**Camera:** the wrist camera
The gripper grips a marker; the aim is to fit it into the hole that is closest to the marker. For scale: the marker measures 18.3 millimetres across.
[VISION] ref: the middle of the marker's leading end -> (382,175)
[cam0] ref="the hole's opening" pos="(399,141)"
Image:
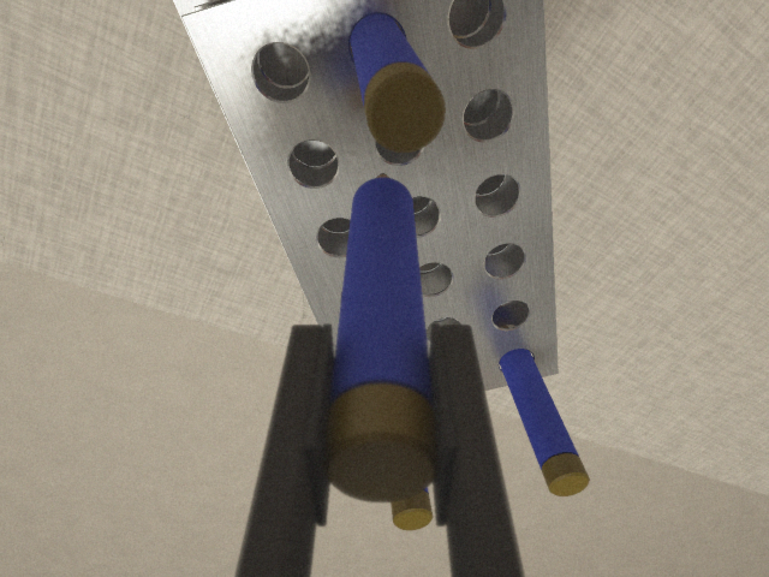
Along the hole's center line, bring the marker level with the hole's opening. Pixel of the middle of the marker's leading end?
(374,139)
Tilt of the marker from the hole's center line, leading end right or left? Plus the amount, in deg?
right, 5°
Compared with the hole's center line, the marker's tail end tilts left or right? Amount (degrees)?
left, 5°
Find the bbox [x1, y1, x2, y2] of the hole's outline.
[375, 116, 424, 164]
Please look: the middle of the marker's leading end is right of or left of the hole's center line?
left
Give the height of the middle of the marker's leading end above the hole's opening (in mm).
33.4 mm
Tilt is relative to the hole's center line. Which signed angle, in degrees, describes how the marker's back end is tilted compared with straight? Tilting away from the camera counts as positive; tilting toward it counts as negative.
-2°
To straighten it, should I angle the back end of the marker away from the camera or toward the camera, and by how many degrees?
Away from the camera, 2 degrees
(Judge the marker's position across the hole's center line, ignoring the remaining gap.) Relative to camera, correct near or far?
Far
